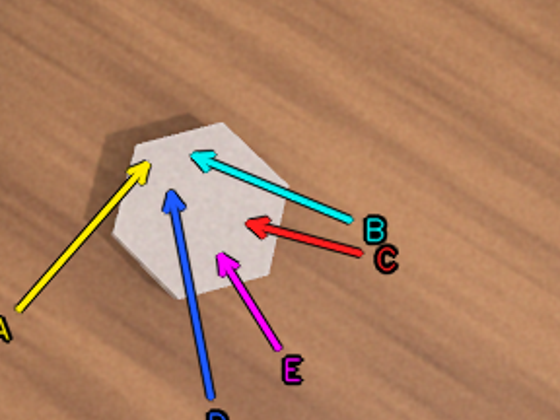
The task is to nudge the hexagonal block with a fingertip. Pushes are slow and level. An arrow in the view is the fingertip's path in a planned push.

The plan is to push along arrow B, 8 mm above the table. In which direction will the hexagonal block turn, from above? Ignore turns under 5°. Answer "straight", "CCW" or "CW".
CCW

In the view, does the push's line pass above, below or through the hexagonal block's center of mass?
Above it

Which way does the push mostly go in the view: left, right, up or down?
left

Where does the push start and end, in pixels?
From (349, 219) to (195, 155)
